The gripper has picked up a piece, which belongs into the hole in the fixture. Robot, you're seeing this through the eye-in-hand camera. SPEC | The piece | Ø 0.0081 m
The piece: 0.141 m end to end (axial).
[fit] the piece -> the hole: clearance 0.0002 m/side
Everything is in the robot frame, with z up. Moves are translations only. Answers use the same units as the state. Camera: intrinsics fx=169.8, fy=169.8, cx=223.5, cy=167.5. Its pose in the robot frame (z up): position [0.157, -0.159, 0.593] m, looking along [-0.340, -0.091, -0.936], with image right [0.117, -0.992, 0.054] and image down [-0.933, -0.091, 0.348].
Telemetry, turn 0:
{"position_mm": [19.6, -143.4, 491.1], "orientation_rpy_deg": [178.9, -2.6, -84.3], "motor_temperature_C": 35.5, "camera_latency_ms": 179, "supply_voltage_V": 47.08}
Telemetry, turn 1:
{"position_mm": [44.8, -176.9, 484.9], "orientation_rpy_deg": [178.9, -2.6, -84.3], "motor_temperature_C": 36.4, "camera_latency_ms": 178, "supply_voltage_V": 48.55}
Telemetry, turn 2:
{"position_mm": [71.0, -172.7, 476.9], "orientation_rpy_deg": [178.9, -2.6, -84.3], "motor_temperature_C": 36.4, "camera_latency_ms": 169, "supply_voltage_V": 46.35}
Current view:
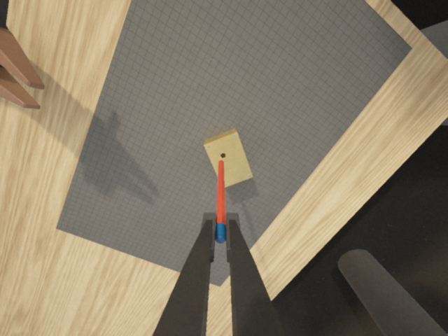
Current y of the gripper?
-172.7 mm

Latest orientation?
[178.9, -2.6, -84.3]

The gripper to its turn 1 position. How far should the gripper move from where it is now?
[-26.2, -4.2, 8.0]
